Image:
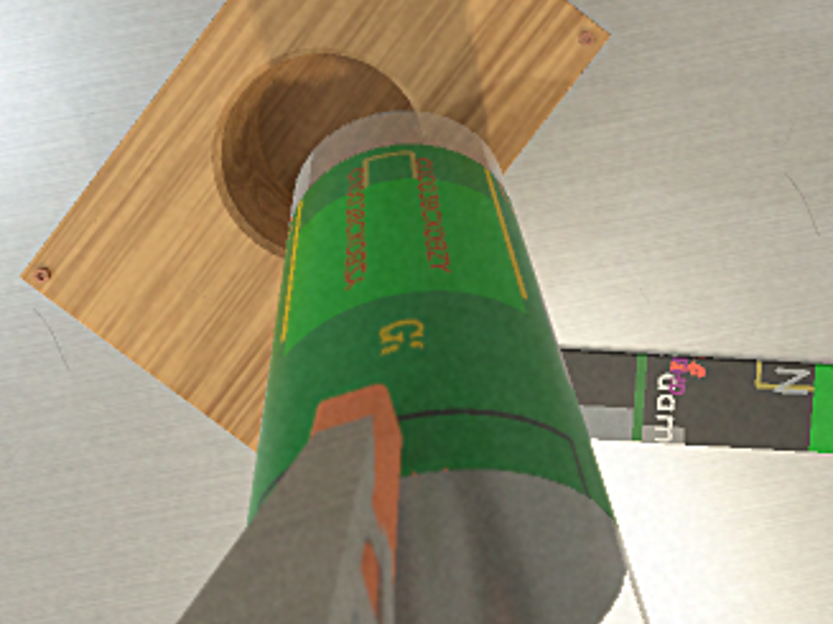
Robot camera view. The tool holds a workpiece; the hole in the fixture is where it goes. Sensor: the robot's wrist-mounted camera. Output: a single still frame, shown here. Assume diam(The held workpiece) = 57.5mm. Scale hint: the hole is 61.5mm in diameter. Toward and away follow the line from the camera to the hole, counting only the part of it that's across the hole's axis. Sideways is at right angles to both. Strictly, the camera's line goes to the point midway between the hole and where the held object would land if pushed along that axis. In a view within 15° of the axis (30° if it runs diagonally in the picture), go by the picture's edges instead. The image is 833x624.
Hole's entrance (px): [321, 157]
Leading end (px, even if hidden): [400, 196]
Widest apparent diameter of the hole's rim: 207 px
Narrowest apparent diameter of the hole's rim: 203 px
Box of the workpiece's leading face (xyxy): [302, 113, 495, 271]
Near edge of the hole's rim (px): [363, 63]
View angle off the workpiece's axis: 38 degrees
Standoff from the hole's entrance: 13.5 mm
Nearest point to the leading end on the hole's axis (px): [313, 169]
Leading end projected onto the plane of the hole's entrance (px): [403, 182]
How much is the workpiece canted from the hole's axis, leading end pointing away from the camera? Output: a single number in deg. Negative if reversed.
-16
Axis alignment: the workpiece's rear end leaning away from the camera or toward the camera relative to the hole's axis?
Away
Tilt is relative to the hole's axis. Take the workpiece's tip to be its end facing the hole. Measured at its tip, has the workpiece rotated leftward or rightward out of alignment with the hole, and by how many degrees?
Leftward, 14°
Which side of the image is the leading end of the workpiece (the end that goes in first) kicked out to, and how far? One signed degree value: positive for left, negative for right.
14°
